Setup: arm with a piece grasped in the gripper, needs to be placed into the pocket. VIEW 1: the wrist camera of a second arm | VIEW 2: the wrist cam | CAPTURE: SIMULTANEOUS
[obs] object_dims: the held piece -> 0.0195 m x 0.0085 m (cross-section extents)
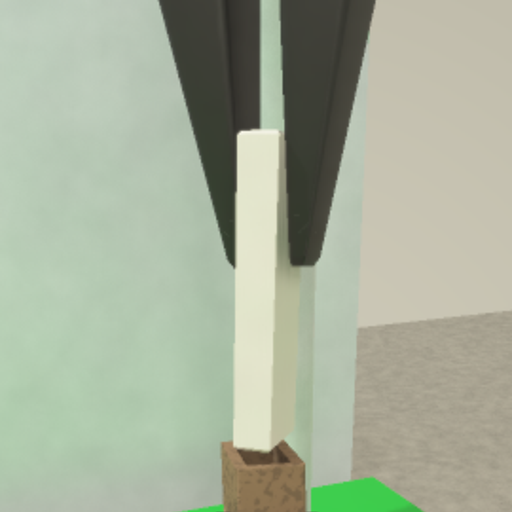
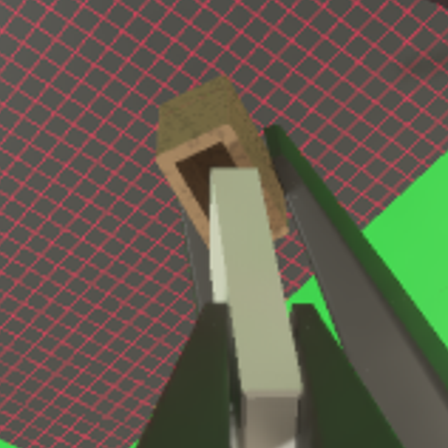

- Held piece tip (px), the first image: x=264, y=440
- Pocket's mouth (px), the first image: x=260, y=452
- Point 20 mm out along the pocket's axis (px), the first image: x=258, y=367
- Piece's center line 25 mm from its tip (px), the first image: x=267, y=331
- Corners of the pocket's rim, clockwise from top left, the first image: x=232, y=443, x=273, y=441, x=291, y=462, x=246, y=465
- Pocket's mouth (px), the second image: x=223, y=196
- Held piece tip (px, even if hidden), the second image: x=232, y=212
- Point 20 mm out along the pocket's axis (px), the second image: x=226, y=251
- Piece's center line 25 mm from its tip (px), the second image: x=244, y=287
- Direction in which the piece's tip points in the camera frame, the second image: [-0.06, -0.53, 0.84]
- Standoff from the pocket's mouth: 3.4 mm
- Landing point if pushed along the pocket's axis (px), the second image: x=231, y=203
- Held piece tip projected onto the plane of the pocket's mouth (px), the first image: x=265, y=454
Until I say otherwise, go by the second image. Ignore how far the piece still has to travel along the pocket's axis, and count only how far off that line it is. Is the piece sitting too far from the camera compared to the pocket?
Yes
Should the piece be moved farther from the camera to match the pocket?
No
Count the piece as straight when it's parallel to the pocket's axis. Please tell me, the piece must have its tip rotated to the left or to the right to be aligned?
To the right.
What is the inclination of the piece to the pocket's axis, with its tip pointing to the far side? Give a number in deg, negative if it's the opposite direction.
-1
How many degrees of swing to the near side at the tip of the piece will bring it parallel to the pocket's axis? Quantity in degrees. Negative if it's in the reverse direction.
-1
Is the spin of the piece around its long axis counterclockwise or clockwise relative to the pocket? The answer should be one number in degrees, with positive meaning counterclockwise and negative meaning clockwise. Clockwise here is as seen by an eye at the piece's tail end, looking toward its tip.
-28
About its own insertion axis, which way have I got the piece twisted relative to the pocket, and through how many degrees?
Clockwise, through 28 degrees.
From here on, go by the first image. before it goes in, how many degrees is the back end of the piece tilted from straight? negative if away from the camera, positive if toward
+2°
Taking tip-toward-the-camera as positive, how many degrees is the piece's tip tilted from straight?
-2 degrees
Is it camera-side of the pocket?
Yes.
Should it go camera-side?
No.
